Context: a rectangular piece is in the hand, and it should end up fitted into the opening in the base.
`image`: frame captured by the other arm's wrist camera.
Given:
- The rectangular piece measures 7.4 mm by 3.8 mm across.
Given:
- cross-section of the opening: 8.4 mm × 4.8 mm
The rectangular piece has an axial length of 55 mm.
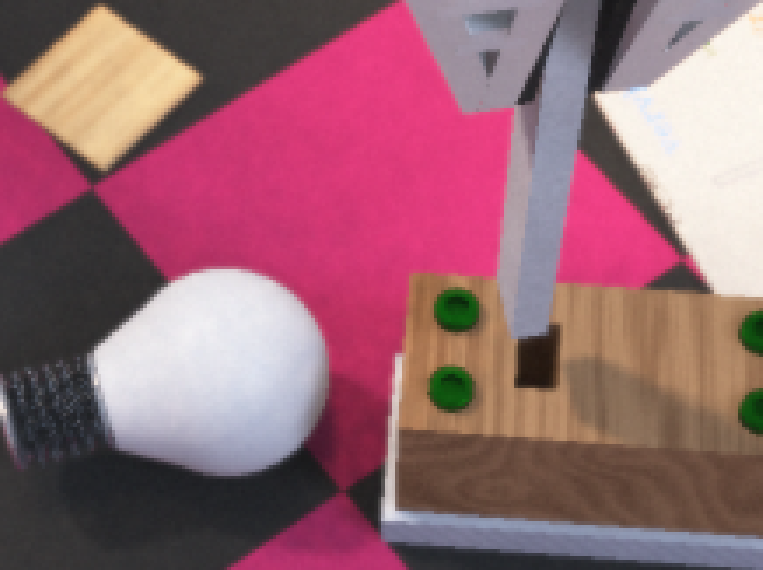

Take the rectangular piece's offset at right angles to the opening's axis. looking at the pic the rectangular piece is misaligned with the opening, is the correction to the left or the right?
to the right

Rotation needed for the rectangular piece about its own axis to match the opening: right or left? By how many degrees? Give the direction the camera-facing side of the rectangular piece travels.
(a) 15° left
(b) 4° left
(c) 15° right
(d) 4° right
a

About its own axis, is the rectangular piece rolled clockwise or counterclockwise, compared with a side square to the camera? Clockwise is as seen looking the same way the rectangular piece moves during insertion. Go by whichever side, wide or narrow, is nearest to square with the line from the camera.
counterclockwise

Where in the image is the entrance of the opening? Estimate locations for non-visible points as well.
(538, 355)

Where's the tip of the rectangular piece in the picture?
(521, 306)

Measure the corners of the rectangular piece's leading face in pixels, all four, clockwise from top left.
(496, 279), (532, 273), (547, 333), (511, 339)

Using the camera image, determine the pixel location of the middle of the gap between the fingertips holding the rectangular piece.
(545, 42)

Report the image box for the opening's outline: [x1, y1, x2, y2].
[514, 320, 561, 390]

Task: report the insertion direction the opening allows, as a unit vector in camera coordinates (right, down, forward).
[-0.01, 0.36, 0.93]

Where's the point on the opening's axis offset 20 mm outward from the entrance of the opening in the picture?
(556, 255)

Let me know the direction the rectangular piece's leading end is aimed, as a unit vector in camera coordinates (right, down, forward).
[0.00, 0.36, 0.93]

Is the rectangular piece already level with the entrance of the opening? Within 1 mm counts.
no

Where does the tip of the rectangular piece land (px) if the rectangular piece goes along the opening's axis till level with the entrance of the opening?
(514, 353)
